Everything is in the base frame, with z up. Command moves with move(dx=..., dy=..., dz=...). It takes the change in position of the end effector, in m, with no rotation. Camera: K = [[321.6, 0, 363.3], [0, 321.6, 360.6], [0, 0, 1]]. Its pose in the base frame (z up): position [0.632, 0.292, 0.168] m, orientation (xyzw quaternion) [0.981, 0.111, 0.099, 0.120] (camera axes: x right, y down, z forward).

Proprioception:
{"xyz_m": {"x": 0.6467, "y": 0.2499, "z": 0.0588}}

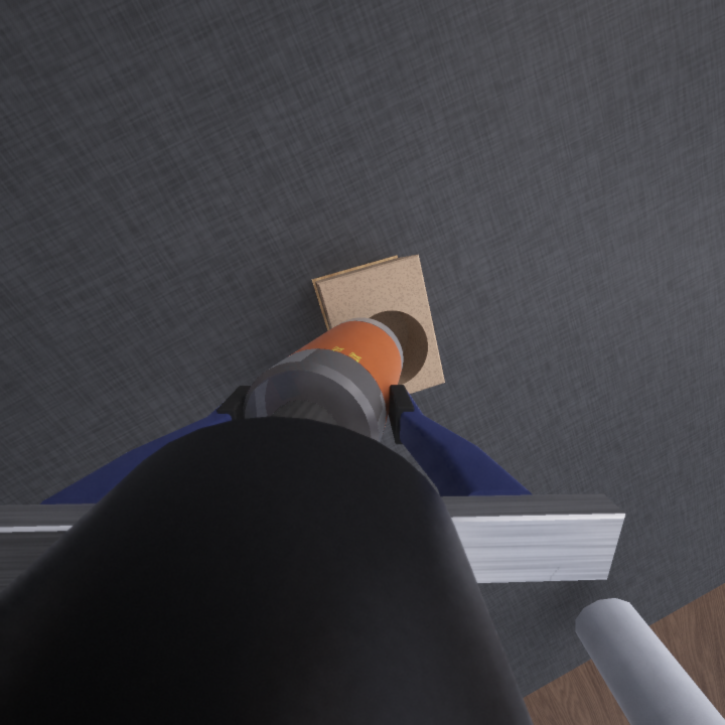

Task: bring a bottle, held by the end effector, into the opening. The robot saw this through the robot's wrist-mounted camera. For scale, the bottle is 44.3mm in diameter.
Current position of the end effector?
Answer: {"x": 0.6467, "y": 0.2499, "z": 0.0588}
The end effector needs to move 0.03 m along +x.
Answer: move(dx=0.0300, dy=0.0000, dz=0.0000)
